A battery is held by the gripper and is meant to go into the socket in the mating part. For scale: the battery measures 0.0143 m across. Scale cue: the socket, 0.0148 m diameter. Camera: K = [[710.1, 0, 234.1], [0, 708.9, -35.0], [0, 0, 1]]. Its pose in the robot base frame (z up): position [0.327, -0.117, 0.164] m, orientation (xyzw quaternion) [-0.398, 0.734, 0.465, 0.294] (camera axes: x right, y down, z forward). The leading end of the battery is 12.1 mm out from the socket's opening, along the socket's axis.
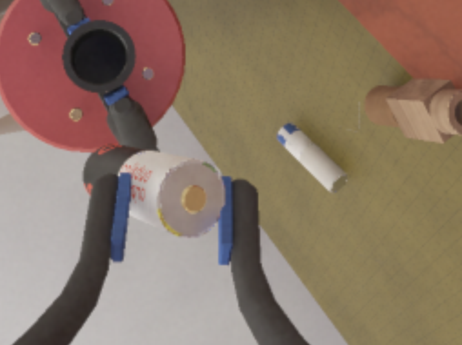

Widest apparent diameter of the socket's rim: 56 px
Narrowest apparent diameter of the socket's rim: 54 px
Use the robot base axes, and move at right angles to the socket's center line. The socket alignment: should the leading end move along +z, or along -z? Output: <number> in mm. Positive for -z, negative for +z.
+11.9
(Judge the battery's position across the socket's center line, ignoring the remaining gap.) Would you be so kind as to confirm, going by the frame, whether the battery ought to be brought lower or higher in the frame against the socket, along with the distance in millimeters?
Higher, 29.6 mm
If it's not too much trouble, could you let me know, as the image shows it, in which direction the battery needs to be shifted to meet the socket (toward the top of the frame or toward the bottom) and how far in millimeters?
Toward the top of the frame, 29.6 mm
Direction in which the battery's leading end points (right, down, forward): [-0.46, 0.16, 0.87]
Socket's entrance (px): (99, 56)
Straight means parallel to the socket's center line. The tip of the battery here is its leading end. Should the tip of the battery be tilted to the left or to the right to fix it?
The tip should be tilted to the right.
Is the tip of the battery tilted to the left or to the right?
The tip is tilted to the left.
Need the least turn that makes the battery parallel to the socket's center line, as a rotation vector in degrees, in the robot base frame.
[-15, 1, 9]
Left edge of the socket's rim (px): (71, 55)
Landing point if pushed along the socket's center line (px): (110, 168)
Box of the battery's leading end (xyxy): [82, 144, 137, 202]
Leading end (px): (110, 173)
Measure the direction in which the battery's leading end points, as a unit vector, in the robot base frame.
[0.15, 0.98, 0.10]
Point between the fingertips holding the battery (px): (175, 183)
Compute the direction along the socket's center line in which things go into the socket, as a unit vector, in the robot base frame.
[0.00, 0.99, -0.16]
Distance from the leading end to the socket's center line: 29.8 mm
